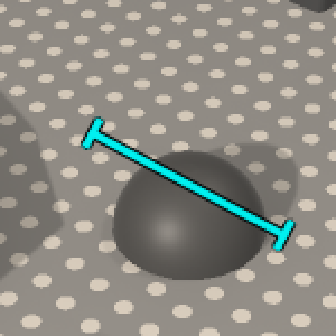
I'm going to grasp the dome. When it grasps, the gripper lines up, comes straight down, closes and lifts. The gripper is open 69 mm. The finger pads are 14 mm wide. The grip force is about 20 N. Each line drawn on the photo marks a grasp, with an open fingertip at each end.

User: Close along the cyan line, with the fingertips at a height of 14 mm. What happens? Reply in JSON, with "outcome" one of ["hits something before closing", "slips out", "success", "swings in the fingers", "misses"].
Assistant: {"outcome": "slips out"}
